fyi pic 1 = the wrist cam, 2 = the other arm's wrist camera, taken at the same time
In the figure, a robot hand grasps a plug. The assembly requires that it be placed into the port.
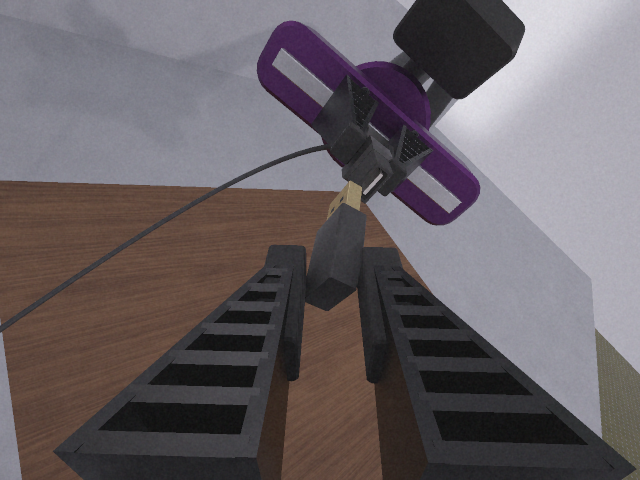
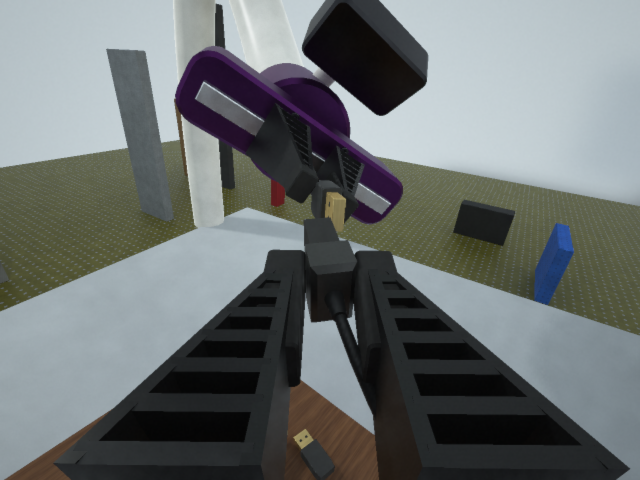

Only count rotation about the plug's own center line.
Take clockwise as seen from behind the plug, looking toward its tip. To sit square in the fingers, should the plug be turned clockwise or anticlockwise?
Anticlockwise
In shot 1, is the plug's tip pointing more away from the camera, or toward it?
Away
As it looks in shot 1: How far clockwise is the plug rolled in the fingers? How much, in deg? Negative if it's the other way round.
+28
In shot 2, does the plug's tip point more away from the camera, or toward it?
Toward
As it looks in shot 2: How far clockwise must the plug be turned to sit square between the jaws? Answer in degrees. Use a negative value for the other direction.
+28
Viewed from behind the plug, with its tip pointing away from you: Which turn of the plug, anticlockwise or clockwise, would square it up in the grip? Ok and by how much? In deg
Anticlockwise, 28°
